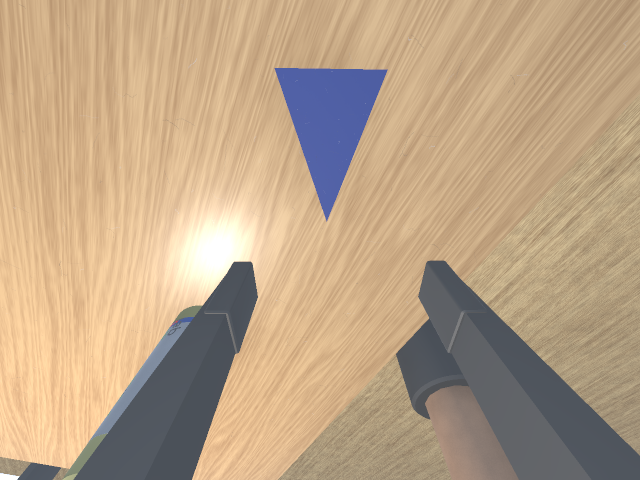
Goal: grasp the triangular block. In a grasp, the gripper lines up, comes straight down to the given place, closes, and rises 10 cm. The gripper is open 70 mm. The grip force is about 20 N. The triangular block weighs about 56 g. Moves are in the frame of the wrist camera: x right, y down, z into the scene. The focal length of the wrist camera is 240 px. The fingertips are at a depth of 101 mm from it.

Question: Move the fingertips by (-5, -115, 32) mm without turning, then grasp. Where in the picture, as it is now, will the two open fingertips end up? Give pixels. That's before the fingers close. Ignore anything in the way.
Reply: (261, 63) and (387, 62)

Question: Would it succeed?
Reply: Yes.

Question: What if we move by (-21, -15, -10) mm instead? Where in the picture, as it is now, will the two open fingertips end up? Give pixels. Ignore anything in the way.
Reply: (193, 245) and (376, 245)

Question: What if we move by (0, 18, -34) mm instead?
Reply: (223, 363) and (472, 363)
